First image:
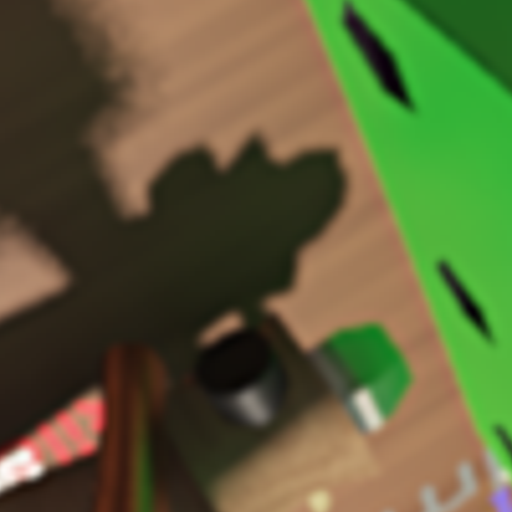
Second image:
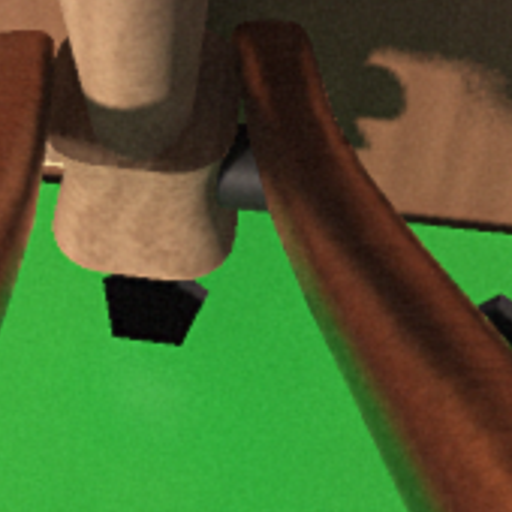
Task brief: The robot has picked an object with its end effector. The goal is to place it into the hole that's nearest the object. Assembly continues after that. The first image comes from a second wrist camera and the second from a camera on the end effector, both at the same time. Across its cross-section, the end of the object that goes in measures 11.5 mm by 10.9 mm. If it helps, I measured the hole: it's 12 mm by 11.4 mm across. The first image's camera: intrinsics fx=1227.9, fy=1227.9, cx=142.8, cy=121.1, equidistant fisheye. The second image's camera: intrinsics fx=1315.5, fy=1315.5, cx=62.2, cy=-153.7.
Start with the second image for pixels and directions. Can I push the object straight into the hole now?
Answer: Yes. It's lined up and straight, so slide it straight in.

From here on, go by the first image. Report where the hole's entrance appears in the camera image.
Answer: [464, 300]

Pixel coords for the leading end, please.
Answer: [394, 347]

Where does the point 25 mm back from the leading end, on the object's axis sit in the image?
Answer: [196, 475]

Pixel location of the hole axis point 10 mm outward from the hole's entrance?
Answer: [387, 351]

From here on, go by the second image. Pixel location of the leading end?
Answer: [150, 249]

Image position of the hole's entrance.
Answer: [153, 300]

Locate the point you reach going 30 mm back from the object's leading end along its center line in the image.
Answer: [140, 51]

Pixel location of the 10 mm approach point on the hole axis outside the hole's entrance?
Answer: [150, 244]

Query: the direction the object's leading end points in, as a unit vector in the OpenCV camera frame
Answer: [0.07, 0.79, 0.60]

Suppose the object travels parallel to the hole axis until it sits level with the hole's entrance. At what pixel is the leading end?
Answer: [153, 300]

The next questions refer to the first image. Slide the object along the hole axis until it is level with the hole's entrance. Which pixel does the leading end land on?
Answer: [464, 300]
